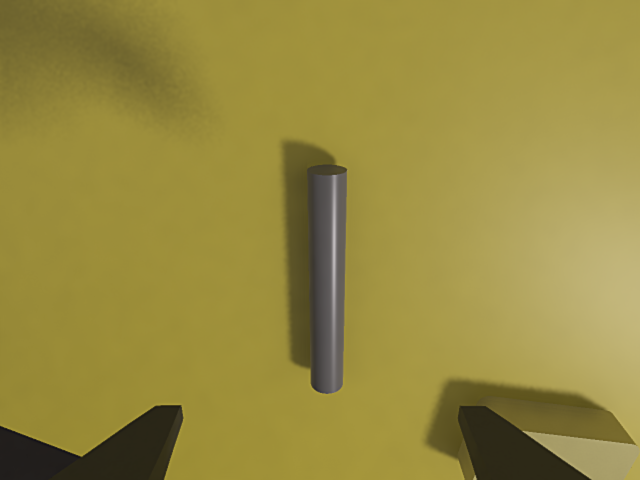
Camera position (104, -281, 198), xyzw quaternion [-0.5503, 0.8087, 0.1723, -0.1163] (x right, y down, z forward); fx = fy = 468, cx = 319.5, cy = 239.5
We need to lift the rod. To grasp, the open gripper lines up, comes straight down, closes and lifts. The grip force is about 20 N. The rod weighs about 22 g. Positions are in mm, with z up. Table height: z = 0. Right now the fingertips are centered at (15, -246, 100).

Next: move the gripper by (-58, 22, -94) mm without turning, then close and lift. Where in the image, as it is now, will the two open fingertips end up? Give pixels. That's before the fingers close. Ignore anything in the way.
(249, 368) and (397, 369)

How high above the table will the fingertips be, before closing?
6 mm

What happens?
It's held firmly, and lifts cleanly.

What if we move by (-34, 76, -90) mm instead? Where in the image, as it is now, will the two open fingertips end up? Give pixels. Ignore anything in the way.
(128, 369) and (279, 369)

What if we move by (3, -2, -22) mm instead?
(202, 351) and (442, 351)
